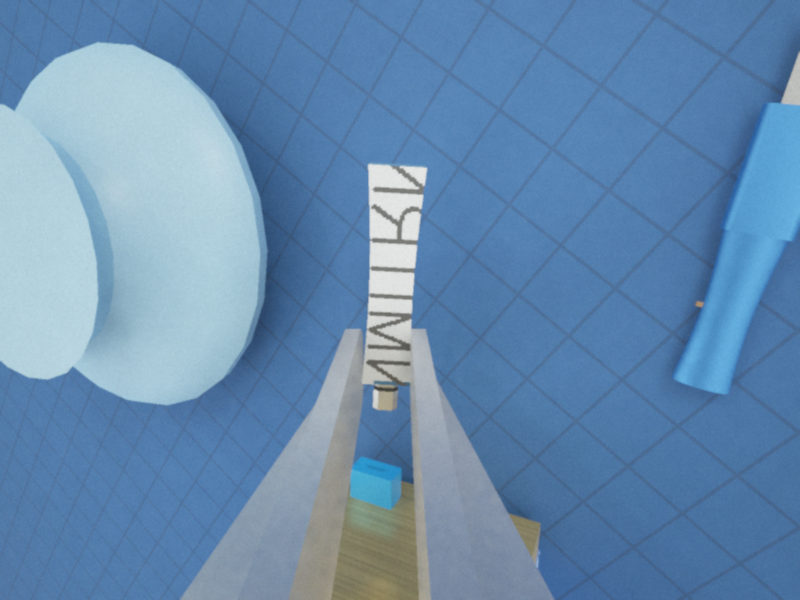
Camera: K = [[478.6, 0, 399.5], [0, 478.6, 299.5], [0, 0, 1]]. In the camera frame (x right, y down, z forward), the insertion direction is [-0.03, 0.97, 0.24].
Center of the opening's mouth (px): [375, 468]
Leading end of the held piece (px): [384, 409]
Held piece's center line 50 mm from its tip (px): [397, 166]
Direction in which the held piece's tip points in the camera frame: [-0.06, 0.93, 0.37]
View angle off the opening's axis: 57°
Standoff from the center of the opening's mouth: 15.2 mm
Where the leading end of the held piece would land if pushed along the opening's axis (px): [383, 472]

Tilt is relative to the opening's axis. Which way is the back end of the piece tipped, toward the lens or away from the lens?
Toward the lens

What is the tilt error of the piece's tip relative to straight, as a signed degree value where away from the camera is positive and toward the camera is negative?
+8°

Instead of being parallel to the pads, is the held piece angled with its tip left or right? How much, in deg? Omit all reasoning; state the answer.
Left, 3°

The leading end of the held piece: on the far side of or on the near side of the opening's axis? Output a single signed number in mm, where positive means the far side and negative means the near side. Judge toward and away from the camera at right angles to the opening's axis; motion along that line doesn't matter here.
-1.5

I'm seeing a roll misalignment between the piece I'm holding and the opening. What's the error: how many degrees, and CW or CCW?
25° CCW

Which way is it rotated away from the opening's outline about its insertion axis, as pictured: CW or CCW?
CCW

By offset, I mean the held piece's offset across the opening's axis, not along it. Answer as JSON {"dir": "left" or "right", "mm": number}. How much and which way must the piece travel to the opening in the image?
{"dir": "left", "mm": 1.7}

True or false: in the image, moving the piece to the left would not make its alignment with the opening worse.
True

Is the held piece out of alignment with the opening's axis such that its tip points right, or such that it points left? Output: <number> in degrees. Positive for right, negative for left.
-1

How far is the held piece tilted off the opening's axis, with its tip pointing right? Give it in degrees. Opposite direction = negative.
-1
